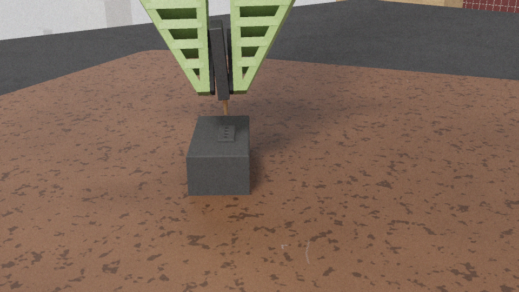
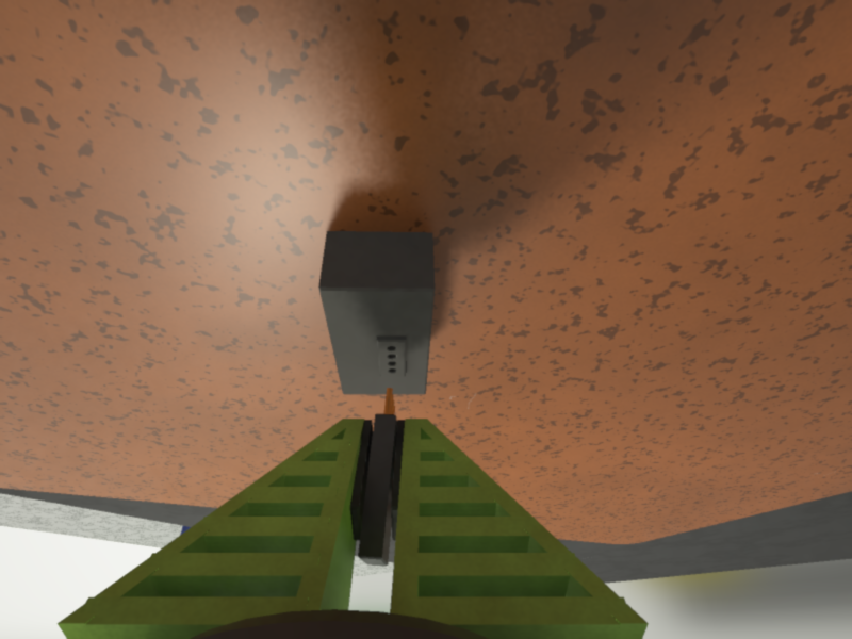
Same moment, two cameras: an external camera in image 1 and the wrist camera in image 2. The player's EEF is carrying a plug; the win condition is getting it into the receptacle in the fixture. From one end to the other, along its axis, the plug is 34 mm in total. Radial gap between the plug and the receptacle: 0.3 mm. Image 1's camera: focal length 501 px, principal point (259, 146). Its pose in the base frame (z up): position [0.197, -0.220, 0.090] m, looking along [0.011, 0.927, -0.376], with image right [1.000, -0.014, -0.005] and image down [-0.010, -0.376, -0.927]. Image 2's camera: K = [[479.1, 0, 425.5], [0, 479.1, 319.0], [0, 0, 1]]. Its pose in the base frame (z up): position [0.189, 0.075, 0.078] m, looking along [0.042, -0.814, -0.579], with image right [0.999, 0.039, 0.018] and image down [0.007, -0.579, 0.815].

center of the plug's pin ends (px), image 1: (226, 109)
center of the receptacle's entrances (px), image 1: (226, 132)
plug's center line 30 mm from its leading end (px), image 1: (217, 35)
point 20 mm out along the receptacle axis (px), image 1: (225, 84)
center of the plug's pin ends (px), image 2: (391, 397)
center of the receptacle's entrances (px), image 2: (392, 360)
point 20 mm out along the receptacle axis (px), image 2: (390, 438)
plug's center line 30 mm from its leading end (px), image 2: (376, 538)
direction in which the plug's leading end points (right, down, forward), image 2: [0.06, -0.85, 0.52]
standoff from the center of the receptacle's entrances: 9.9 mm
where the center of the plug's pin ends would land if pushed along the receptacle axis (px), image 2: (392, 360)
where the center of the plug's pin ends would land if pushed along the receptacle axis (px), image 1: (226, 132)
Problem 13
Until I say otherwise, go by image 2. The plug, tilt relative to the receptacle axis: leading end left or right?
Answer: right
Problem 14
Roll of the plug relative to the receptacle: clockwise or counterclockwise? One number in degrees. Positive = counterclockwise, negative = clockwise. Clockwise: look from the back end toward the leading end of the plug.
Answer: 2
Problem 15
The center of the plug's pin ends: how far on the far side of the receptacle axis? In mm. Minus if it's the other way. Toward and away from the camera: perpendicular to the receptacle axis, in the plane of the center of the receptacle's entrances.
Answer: 0.3
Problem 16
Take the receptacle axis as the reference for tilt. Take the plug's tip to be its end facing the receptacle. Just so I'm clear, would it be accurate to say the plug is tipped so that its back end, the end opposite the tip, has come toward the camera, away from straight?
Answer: No
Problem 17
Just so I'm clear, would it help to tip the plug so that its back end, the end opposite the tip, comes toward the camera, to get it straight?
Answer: Yes
